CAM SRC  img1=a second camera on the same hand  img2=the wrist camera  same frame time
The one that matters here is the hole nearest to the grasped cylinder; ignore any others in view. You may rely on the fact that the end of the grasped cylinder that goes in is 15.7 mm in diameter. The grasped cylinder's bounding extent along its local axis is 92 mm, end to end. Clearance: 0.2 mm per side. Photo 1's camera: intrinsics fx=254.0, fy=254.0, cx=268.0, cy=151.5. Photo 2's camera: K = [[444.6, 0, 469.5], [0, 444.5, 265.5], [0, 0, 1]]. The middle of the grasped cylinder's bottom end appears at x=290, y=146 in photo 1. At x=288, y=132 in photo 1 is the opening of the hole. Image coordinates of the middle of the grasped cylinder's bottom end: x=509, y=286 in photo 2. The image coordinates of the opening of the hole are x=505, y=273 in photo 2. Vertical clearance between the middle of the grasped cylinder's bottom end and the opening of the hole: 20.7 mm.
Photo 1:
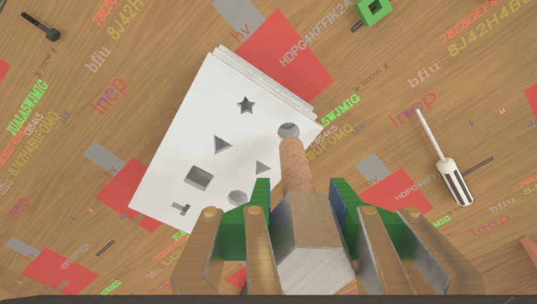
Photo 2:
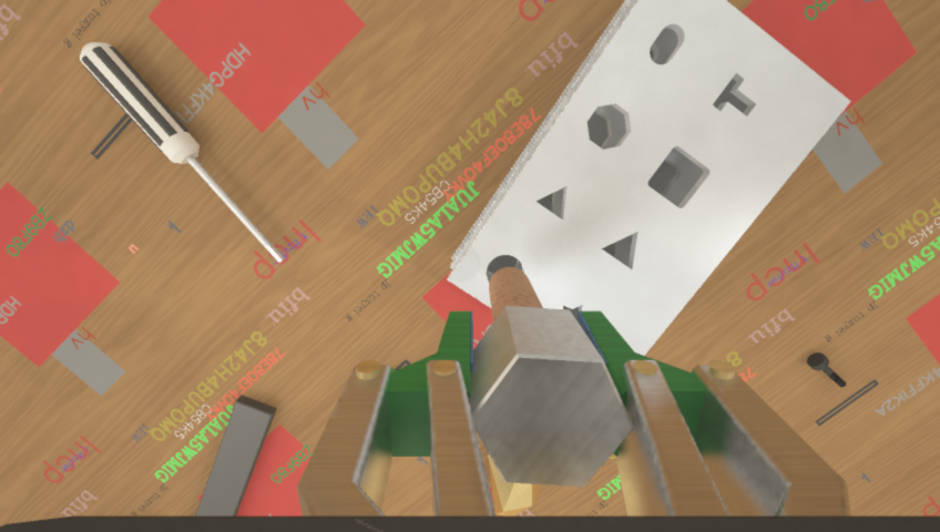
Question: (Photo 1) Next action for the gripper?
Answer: It's lined up and straight, so slide it straight in.
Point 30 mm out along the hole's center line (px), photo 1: x=291, y=153
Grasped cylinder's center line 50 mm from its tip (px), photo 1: x=299, y=195
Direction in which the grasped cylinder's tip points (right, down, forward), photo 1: [0.00, -0.48, 0.88]
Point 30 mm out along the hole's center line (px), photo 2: x=511, y=293
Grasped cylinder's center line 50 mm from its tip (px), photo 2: x=524, y=336
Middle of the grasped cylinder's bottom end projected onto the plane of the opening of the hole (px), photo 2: x=504, y=273
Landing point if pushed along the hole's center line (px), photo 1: x=288, y=132
